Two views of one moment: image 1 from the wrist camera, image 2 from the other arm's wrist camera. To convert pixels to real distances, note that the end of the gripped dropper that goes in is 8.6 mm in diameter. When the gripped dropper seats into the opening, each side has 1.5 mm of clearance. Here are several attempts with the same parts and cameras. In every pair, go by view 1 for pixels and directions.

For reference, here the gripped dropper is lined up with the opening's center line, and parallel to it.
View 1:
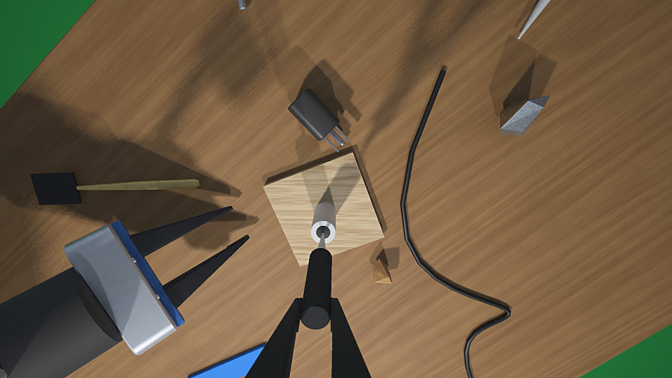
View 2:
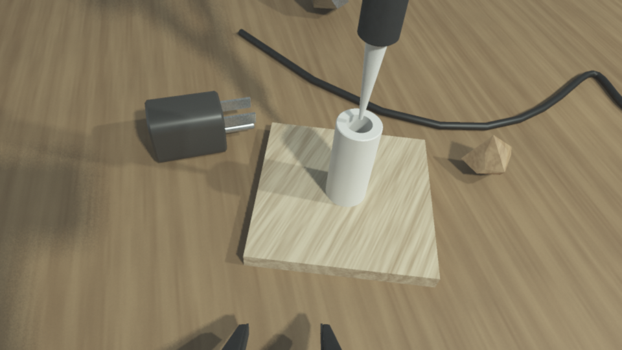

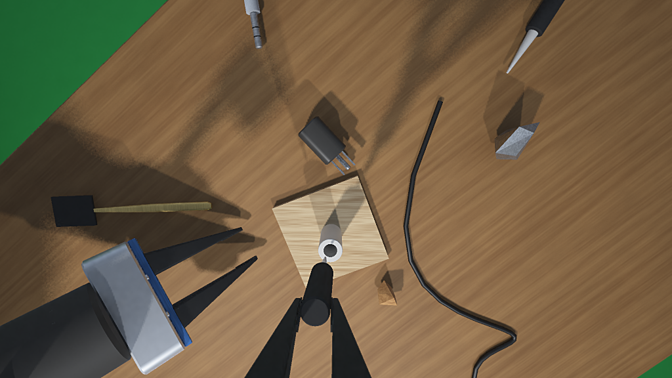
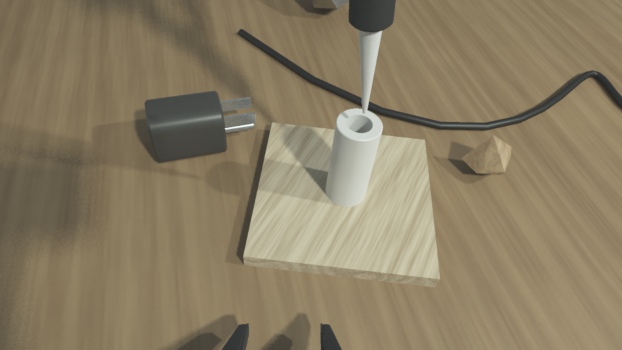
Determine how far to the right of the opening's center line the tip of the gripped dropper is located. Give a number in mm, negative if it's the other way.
-3.8

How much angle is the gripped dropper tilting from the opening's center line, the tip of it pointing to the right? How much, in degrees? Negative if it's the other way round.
1

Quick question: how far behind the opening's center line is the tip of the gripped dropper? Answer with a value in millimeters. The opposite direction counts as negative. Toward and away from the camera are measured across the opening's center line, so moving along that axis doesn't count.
2.4

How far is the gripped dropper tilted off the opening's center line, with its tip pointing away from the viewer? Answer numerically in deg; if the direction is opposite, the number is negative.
6

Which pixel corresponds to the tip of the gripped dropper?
(325, 257)

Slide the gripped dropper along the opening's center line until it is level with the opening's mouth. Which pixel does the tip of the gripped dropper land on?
(325, 253)

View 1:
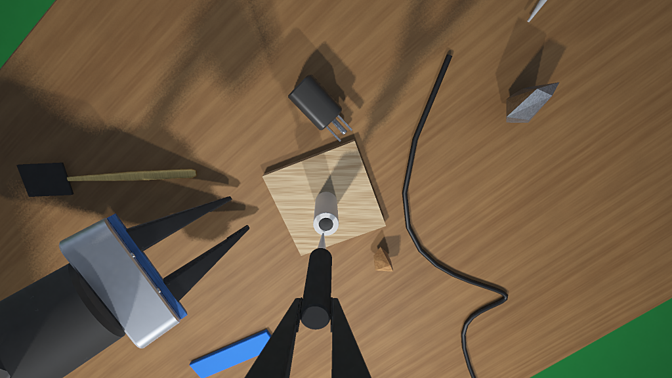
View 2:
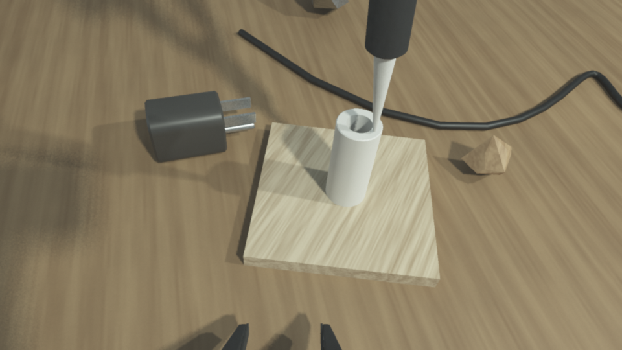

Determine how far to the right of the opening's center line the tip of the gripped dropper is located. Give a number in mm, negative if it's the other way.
-2.2

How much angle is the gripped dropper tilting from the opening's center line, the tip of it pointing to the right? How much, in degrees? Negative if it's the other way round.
2

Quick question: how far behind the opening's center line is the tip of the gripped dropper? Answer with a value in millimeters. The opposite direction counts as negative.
7.6

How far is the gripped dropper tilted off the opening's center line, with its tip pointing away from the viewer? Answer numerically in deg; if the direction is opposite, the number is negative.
4

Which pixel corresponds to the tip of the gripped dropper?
(323, 233)

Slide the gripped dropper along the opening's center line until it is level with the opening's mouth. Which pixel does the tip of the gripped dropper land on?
(323, 232)

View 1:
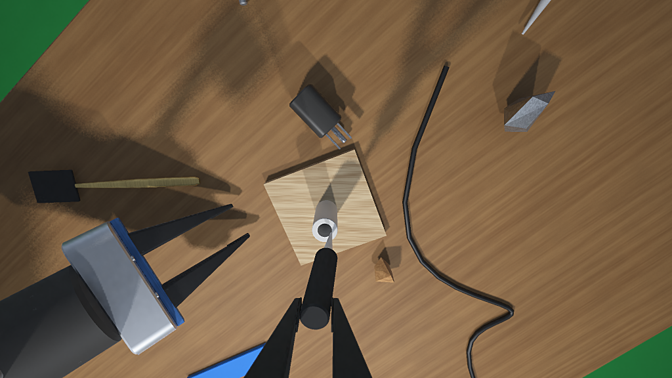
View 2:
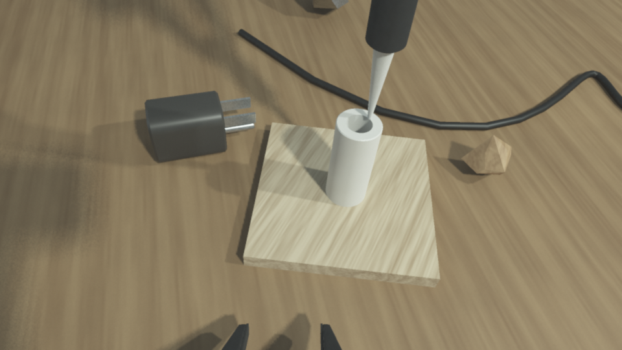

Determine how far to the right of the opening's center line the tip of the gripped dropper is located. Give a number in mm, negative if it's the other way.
5.3

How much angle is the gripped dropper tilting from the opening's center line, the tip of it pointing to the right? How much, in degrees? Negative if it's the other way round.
4

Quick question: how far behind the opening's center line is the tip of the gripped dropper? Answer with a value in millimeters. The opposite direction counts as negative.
2.1

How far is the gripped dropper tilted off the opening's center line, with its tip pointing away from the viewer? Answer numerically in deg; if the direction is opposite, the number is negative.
-1

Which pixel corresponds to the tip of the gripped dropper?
(331, 233)

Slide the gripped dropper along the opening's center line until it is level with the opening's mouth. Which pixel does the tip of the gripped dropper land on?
(331, 233)
